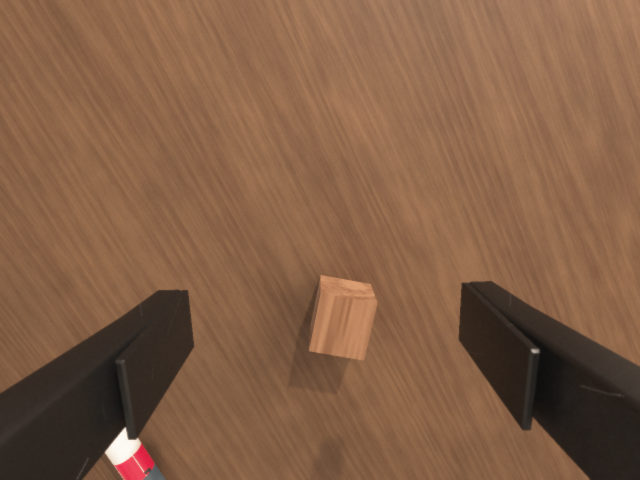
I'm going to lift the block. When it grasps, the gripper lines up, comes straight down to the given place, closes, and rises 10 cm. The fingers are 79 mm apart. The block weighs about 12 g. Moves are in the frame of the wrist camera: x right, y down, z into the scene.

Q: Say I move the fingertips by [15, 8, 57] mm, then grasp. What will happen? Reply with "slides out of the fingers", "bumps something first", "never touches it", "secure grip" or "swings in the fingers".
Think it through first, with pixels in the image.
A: Open fingertips: [267, 311] and [449, 307]
Their height above the table: 34 mm
Way in: clear.
Between the pads: nothing. They close 8 mm short of it.
Answer: never touches it

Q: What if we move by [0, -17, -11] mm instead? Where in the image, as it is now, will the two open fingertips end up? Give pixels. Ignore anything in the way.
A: [178, 262] and [473, 254]

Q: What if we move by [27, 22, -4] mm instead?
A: [283, 396] and [560, 389]

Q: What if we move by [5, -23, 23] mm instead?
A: [225, 240] and [449, 234]

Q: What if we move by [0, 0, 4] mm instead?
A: [195, 316] and [455, 309]
